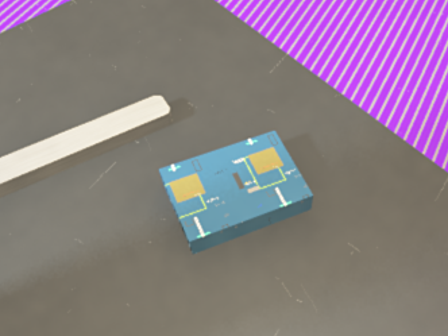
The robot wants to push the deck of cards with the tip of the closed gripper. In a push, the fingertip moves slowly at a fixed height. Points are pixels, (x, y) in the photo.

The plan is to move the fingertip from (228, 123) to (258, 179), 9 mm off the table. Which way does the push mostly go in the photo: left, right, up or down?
down

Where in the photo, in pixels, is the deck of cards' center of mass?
(235, 189)

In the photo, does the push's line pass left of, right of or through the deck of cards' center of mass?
Right of it

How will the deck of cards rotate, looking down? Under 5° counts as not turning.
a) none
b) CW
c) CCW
b
